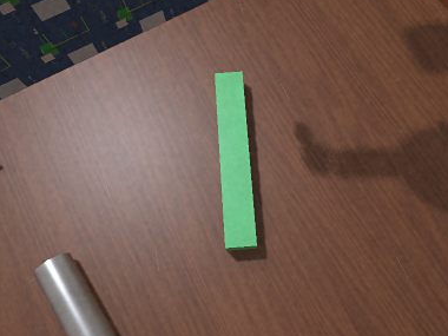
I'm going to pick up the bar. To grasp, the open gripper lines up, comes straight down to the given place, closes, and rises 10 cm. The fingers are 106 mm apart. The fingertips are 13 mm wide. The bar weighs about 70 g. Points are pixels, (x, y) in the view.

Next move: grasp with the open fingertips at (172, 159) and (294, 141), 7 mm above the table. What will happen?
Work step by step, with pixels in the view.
Way in: clear.
The fingers overlap it by 14 mm from their tips.
Width at the pads: 24 mm
Once gripped, the pads press on it head-on.
Weight: about 70 g
Center of mass: (234, 157), 7 mm horizontally from the middle of where it's gripped
The pads can hold that.
Answer: It's held firmly, and lifts cleanly.
